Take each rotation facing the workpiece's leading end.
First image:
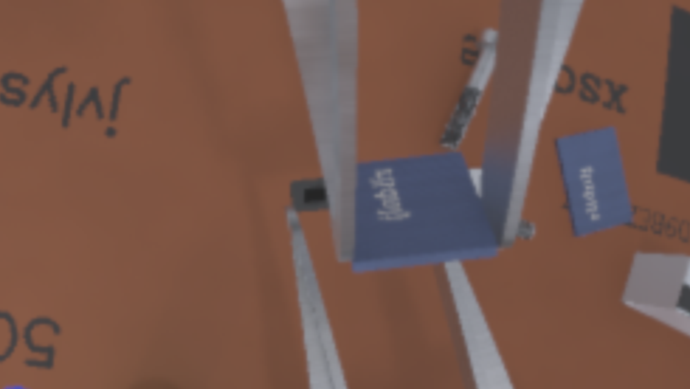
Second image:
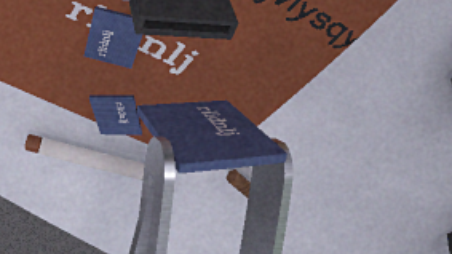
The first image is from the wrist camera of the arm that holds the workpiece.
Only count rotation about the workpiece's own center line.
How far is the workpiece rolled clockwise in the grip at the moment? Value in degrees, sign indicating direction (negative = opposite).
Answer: 4

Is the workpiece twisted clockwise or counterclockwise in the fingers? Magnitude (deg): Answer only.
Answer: clockwise, 4°
